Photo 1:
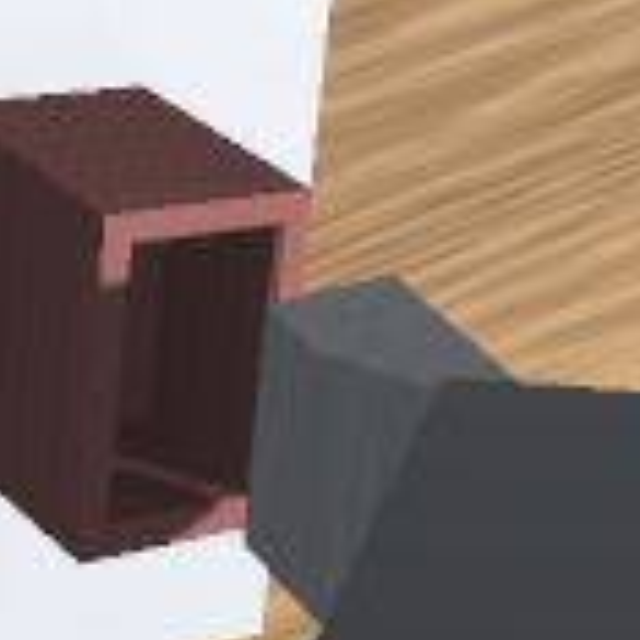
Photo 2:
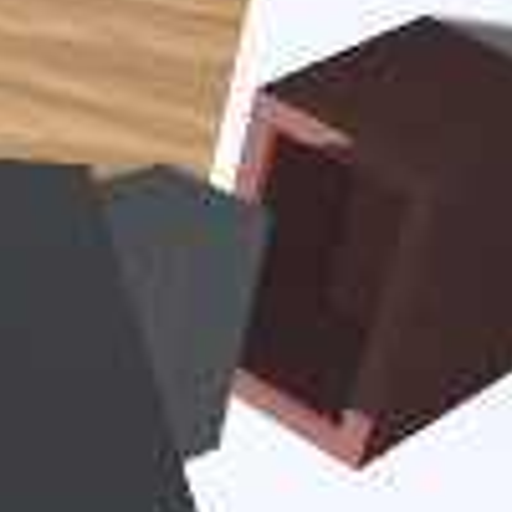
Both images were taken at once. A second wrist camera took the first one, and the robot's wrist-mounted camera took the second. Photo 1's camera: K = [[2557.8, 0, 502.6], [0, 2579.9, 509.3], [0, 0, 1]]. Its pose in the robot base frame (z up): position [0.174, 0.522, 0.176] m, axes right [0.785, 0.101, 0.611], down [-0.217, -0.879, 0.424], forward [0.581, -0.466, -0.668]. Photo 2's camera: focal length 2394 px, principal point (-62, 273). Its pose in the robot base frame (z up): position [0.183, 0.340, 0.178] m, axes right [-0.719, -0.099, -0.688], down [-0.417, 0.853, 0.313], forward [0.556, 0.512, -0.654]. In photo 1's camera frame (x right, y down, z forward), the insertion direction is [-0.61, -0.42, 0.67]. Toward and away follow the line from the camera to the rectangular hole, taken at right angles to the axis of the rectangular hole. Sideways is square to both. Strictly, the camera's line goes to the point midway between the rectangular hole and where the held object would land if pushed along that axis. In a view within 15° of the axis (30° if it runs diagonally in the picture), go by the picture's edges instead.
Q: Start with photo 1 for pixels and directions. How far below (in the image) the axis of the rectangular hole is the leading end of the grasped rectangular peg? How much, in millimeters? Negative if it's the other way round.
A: -3.3

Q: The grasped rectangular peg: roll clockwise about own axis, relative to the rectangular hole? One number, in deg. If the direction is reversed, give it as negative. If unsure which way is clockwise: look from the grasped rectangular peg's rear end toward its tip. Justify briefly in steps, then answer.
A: Across its tip, its midline runs from (254, 428) to (376, 393)
Matched to the rectangular hole, that would run from (254, 422) to (375, 399)
So it's rolled about 5° counterclockwise
=> -5

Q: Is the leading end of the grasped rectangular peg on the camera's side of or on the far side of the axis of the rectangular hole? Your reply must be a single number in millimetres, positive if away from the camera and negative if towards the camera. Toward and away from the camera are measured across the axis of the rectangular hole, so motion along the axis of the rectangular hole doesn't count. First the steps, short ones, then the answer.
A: Photo 1: tip at (316, 411), rectangular hole at (195, 377)
Photo 2: tip at (190, 306), rectangular hole at (306, 282)
Let g be the gap along the axis, d the offset away from photo 1's camera, and s the offset downward in photo 1
s ≈ -3.3 mm
In photo 1 it looks 8.5 mm out along the axis: 0.65 g + 0.76 d + 0.01 s = 8.5
In photo 2 it looks -2.8 mm across the axis (down is positive): -1.0 d - 0.02 s = -2.8
Solving: g = 9.8 mm, d = 2.9 mm
=> 2.9

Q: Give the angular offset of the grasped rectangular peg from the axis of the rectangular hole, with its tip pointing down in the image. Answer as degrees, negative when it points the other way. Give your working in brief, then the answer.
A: Tip at (316, 411)
10 mm back along its center line: (392, 483)
If it were straight, that would be at (395, 467)
The difference has a component of 14.0 px down in the image
At about 14.08 px/mm, that's 14.0 / 14.08 = 1.0 mm
Its rear end leans asin(1.0 / 10) = 6° that way, so its tip points up in the image
=> -6

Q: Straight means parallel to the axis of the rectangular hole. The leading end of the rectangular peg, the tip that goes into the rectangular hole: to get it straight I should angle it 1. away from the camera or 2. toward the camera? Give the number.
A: 1

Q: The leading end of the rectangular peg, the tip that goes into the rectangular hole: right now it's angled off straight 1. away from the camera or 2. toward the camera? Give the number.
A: 2

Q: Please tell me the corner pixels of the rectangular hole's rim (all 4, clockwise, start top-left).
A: (134, 246), (280, 226), (251, 497), (112, 526)

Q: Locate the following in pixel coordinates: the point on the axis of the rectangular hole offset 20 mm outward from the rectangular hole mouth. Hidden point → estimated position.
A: (346, 489)

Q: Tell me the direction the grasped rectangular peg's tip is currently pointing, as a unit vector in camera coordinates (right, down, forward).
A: [-0.59, -0.53, 0.60]

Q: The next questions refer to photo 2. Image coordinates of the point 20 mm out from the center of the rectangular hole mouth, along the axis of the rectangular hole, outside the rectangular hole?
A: (153, 365)

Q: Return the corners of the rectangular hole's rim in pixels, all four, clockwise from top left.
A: (274, 130), (402, 199), (337, 430), (220, 358)

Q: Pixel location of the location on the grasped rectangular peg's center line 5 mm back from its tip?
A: (153, 319)

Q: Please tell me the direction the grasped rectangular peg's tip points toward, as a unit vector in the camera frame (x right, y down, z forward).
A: [0.67, -0.20, 0.72]

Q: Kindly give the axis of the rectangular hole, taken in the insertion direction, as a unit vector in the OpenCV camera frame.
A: [0.69, -0.31, 0.65]

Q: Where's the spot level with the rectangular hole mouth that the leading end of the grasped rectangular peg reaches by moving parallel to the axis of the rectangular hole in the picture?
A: (263, 268)

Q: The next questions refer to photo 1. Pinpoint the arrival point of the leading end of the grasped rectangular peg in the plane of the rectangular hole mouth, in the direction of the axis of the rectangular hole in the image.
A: (244, 359)
